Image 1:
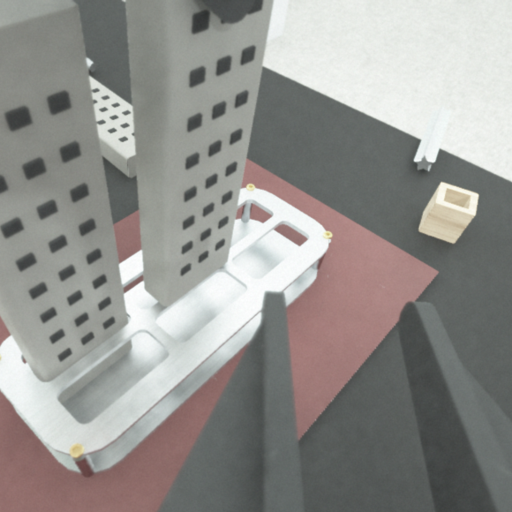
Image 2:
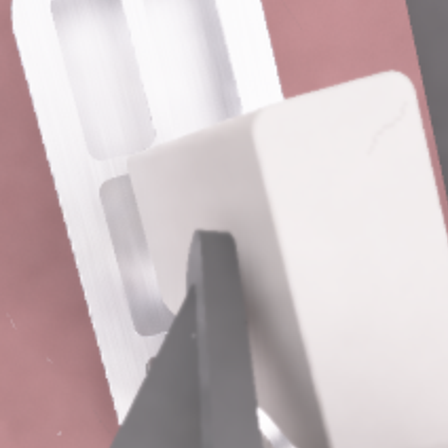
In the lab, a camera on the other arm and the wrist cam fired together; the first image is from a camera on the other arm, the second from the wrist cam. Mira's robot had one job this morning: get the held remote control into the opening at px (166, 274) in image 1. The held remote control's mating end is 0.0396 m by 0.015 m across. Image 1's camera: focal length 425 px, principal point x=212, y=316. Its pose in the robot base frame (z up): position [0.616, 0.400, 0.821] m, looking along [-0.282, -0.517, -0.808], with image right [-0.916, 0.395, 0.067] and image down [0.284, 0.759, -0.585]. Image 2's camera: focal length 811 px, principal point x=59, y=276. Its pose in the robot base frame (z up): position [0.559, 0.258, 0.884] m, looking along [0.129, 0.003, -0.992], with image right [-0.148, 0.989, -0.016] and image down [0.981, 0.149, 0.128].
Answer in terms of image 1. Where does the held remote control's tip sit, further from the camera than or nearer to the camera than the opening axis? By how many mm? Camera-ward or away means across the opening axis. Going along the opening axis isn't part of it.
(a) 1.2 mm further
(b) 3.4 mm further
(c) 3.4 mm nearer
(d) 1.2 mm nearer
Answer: d
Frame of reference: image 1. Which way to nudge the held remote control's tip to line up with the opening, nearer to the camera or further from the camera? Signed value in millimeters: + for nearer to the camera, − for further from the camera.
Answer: -1.2
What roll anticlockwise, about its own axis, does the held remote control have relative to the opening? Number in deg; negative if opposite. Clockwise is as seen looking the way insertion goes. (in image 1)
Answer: 0
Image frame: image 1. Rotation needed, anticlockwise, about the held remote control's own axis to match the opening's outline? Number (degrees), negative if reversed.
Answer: 0
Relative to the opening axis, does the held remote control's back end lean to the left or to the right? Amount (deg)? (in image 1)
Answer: 1 degree right
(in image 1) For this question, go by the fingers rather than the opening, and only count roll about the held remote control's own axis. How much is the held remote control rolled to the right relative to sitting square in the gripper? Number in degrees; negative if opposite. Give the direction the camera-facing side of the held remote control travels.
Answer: 20
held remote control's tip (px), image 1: x=187, y=273
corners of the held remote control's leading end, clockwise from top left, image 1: x=141, y=288, x=206, y=242, x=230, y=260, x=166, y=309
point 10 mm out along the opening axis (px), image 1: x=166, y=258
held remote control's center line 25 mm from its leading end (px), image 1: x=190, y=231
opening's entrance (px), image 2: x=150, y=254
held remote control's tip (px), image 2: x=173, y=225
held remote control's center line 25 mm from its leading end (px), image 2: x=190, y=231
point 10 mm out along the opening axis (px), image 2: x=154, y=258
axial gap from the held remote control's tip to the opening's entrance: 1.6 mm
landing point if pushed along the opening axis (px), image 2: x=172, y=224
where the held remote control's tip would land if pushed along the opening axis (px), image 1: x=187, y=276
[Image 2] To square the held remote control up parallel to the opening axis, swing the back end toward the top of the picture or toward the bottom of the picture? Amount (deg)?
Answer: 1 degree down
